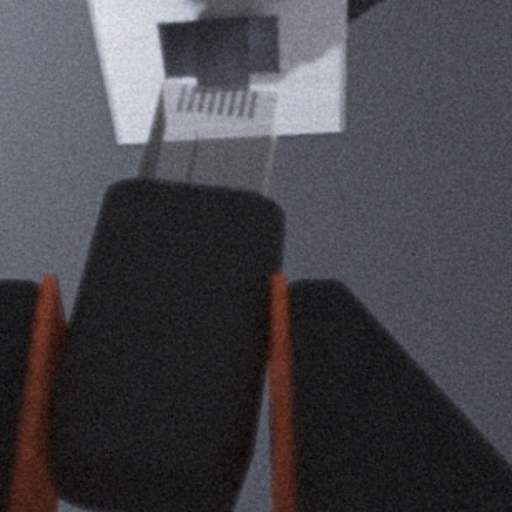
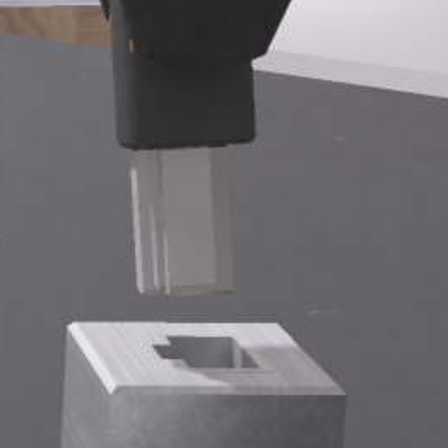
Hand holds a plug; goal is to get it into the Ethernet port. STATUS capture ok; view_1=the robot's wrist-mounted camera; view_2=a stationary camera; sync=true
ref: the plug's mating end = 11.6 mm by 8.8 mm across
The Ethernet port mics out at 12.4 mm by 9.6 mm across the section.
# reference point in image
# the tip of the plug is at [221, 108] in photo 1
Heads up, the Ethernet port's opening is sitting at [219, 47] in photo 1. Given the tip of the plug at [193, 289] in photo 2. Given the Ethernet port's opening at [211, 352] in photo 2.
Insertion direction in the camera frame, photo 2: [-0.04, 0.98, 0.21]
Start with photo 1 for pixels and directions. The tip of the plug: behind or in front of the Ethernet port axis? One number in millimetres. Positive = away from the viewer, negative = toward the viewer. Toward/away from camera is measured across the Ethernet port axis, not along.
+2.3
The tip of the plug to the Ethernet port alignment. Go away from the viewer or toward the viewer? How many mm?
Toward, 2.3 mm
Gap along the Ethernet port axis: 6.7 mm
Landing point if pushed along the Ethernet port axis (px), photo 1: [221, 65]
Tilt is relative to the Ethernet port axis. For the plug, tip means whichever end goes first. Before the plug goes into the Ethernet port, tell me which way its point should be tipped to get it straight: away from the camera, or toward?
Away
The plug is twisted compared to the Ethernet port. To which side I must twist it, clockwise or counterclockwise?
Counterclockwise
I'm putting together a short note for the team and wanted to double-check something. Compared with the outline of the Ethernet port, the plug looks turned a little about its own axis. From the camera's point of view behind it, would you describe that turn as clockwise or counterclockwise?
Clockwise
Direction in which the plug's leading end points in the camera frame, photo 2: [0.06, 1.00, 0.07]
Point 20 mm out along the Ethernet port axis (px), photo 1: [219, 185]
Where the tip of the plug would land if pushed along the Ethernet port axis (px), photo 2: [189, 352]
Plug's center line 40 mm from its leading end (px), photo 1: [145, 470]
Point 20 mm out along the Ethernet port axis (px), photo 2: [223, 163]
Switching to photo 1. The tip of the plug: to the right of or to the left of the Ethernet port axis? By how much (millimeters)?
Right, 0.2 mm
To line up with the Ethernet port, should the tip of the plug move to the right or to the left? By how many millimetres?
Left, 0.2 mm
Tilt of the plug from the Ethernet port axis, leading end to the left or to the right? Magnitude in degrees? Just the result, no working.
Right, 9°
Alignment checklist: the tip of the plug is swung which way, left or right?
right
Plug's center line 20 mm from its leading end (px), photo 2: [182, 96]
